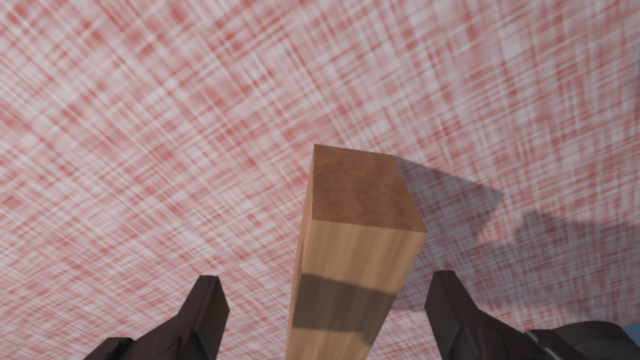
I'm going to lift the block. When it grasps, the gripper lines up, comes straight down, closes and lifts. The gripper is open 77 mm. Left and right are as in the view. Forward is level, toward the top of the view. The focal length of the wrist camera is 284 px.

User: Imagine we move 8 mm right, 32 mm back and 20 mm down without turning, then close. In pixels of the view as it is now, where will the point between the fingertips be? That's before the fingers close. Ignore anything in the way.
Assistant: [339, 296]

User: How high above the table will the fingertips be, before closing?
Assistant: 55 mm

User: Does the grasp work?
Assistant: Yes

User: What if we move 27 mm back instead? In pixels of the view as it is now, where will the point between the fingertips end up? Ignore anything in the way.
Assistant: [325, 329]

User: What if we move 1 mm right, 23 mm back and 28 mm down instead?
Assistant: [326, 271]

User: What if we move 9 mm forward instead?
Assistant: [326, 276]

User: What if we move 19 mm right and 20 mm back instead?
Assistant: [370, 320]
